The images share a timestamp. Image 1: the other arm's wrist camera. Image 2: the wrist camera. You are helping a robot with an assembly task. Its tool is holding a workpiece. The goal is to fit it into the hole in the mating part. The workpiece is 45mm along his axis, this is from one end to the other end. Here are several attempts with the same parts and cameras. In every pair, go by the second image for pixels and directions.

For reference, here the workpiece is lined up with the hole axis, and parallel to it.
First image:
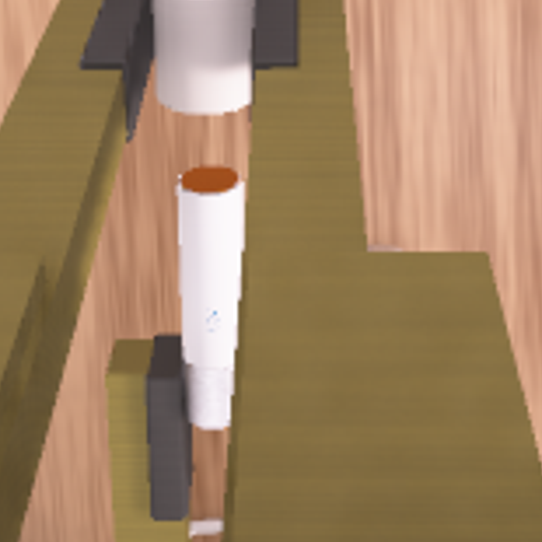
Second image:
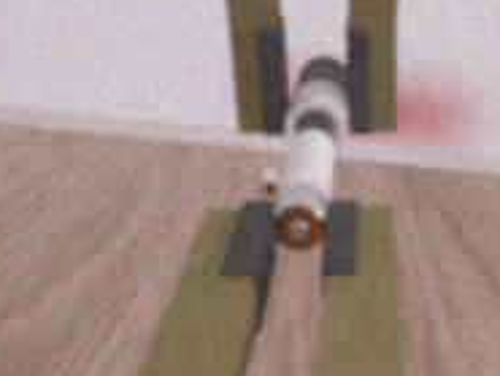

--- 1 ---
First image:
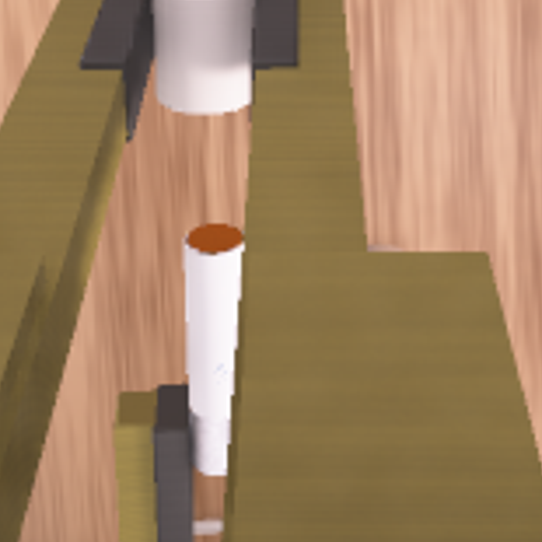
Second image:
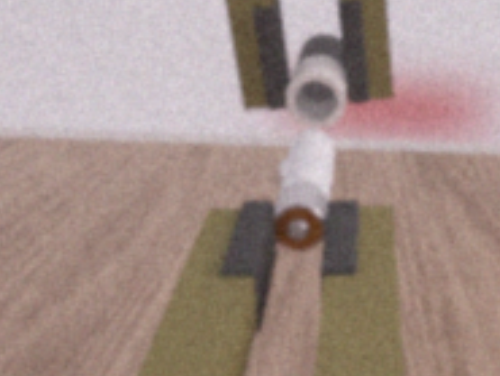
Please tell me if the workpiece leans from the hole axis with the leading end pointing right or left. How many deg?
0°

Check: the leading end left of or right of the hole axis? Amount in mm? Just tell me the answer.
Right, 1.4 mm
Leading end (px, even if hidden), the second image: [312, 150]
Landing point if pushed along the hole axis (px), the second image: [318, 115]

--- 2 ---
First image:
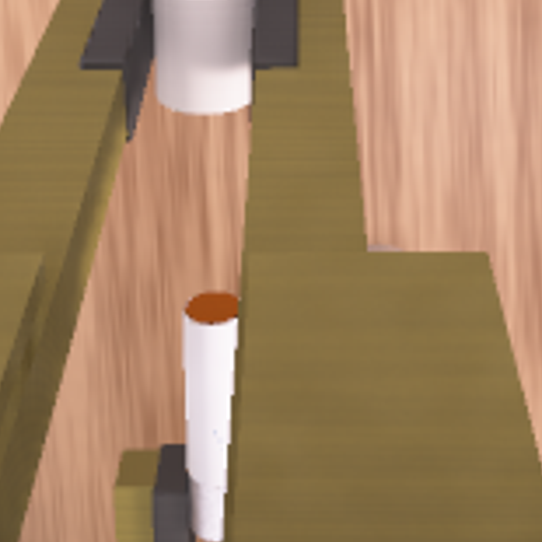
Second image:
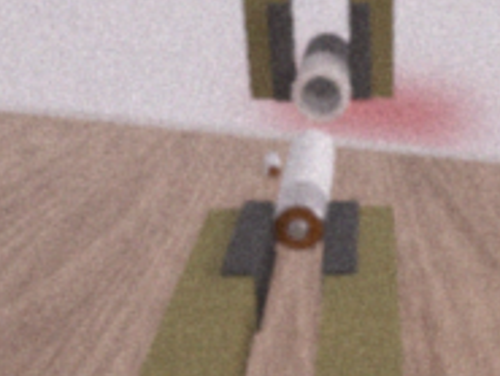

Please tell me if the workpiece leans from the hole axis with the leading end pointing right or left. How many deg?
0°

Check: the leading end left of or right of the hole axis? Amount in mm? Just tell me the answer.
Right, 0.3 mm
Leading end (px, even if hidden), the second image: [312, 150]
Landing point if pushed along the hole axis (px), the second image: [320, 102]

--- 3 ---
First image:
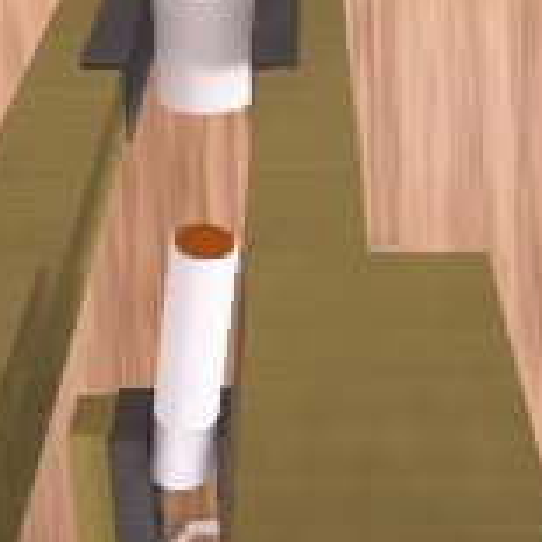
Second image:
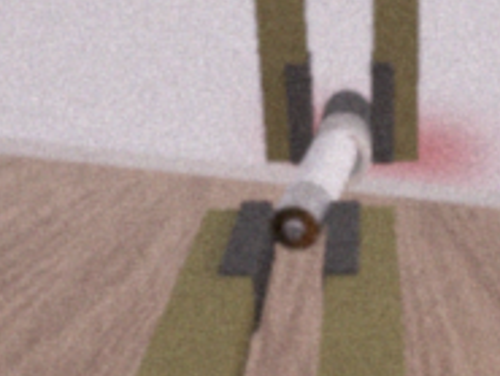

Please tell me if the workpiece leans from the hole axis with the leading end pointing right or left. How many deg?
Right, 7°

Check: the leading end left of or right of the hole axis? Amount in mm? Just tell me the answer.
Left, 1.8 mm
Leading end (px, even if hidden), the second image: [334, 150]
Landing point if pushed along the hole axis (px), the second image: [339, 127]
